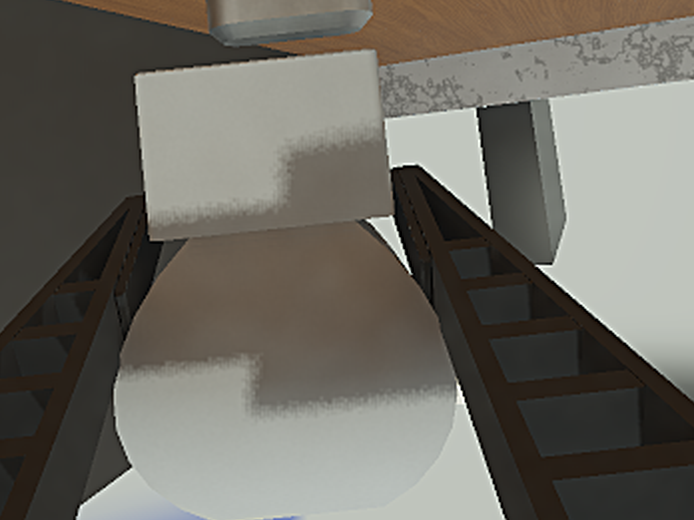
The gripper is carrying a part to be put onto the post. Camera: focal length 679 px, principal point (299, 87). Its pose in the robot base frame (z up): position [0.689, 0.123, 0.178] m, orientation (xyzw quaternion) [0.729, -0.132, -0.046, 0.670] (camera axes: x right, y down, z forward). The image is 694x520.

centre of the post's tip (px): (292, 36)
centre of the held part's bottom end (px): (259, 67)
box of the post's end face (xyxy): [223, 27, 360, 46]
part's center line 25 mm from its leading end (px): (276, 229)
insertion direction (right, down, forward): [-0.11, -0.99, 0.10]
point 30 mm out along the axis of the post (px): (314, 239)
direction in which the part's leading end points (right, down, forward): [-0.11, -0.99, 0.06]
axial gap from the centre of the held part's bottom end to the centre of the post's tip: 3 mm
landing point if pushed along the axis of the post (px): (257, 45)

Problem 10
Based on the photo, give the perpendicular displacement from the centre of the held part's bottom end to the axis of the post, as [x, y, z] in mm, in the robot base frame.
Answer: [6.4, 2.6, 0.0]

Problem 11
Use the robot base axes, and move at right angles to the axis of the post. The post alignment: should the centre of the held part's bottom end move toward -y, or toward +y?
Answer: +y

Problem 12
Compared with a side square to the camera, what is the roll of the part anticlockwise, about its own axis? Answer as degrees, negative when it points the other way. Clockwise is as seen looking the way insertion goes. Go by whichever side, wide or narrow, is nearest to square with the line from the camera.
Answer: 3

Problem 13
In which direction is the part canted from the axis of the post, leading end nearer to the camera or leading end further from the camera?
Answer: nearer

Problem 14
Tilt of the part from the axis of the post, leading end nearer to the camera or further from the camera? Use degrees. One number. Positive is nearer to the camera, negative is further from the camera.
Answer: 2

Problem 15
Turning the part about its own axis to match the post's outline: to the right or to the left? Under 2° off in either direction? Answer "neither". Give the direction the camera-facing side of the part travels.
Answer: neither

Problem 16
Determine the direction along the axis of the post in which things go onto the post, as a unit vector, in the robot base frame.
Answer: [0.00, 0.00, -1.00]

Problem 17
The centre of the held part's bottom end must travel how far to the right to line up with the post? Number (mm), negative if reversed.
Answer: 5
